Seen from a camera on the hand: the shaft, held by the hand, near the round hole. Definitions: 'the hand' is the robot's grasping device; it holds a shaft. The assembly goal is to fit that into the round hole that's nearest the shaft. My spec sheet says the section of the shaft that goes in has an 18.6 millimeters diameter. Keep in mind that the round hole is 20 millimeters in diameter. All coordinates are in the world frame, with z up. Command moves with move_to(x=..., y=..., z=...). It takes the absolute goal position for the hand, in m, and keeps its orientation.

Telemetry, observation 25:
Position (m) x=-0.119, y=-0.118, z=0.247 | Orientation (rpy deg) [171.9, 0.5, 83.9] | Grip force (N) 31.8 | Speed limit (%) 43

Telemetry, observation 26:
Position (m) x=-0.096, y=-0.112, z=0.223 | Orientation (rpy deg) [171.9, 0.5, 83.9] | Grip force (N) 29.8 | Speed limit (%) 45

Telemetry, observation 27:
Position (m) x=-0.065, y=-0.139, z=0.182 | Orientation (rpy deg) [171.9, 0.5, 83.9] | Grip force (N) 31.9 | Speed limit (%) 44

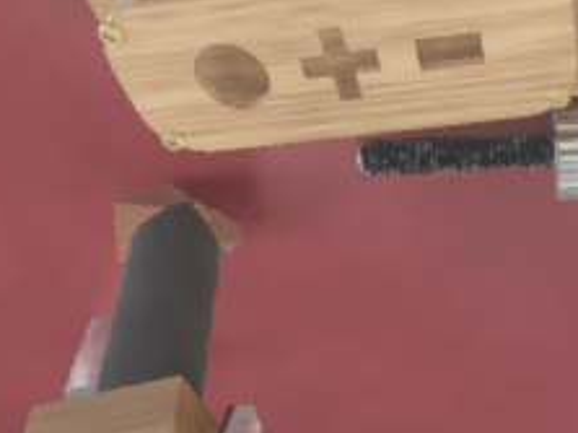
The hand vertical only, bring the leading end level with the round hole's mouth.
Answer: move_to(x=-0.065, y=-0.139, z=0.133)
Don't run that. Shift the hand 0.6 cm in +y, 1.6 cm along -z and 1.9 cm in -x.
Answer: move_to(x=-0.084, y=-0.133, z=0.166)
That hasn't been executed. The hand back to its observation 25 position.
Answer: move_to(x=-0.119, y=-0.118, z=0.247)
